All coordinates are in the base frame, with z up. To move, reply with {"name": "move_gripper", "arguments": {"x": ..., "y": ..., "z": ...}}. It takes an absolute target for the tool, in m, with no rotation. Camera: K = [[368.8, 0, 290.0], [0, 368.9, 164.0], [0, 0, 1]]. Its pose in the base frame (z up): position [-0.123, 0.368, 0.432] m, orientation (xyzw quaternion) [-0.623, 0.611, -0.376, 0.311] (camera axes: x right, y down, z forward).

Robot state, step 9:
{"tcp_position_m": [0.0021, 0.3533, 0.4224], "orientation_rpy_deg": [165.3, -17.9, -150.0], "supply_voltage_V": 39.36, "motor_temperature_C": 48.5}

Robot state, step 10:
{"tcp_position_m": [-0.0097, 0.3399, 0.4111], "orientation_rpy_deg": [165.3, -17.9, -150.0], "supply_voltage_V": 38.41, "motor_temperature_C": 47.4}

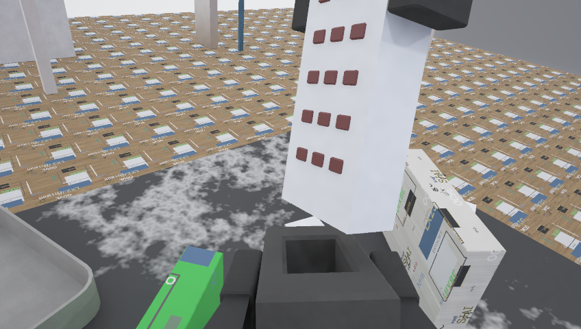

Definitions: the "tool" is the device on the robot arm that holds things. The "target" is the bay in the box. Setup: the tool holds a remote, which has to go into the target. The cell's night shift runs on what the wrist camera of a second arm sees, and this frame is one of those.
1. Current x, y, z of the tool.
[-0.0097, 0.3399, 0.4111]
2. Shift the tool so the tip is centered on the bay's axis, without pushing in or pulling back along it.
{"name": "move_gripper", "arguments": {"x": -0.0095, "y": 0.3456, "z": 0.4105}}
